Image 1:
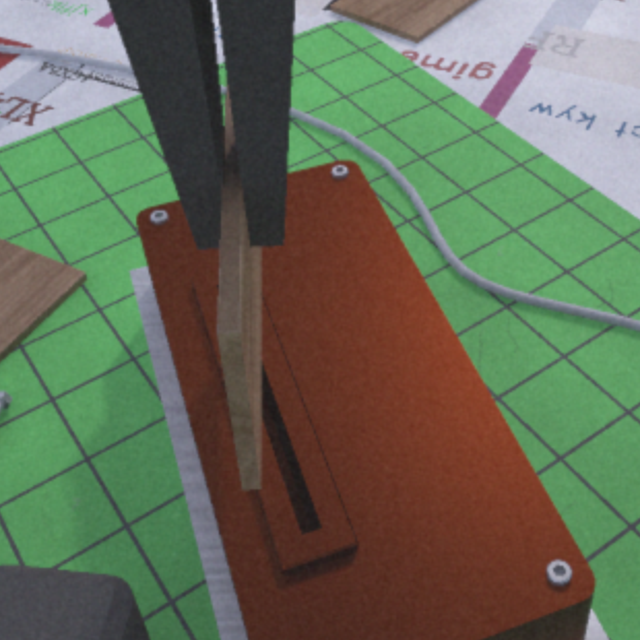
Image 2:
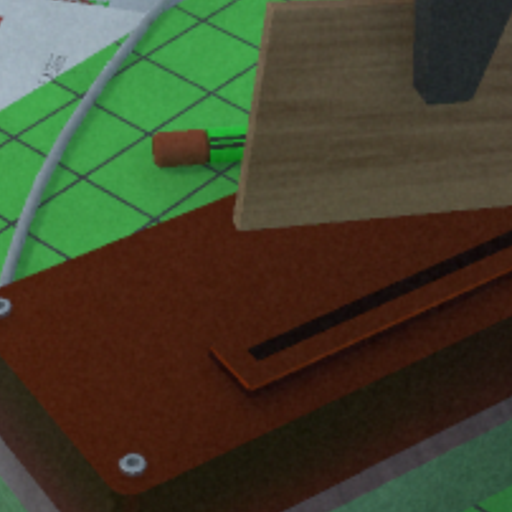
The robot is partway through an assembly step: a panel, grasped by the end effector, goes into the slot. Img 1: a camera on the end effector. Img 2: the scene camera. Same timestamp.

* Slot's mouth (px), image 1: [263, 392]
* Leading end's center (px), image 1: [252, 327]
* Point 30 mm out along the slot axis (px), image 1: [244, 282]
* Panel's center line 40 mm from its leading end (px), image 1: [234, 173]
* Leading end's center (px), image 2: [406, 211]
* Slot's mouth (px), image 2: [399, 288]
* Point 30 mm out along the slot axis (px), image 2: [412, 159]
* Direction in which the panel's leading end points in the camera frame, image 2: [-0.15, 0.83, 0.53]
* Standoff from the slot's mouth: 1.8 cm
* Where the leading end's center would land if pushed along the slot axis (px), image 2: [398, 288]
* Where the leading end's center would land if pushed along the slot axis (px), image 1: [263, 392]
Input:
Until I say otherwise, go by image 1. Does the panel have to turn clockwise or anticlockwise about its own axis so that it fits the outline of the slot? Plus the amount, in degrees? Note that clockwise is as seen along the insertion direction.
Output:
Anticlockwise, 15°
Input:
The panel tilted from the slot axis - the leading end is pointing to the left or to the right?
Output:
Left
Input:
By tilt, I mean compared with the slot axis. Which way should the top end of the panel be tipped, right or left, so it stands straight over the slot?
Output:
It should be tipped left.
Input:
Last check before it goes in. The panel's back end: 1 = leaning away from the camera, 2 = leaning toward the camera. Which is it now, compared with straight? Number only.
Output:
2
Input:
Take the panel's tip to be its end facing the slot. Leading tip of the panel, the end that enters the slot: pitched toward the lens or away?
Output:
Away
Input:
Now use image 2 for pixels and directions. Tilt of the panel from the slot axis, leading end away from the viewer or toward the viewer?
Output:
Toward
